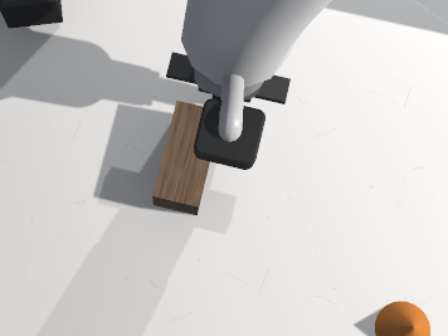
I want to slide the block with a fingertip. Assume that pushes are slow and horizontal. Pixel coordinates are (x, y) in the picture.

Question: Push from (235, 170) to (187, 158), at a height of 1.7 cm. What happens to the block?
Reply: It slides along with almost no turn.
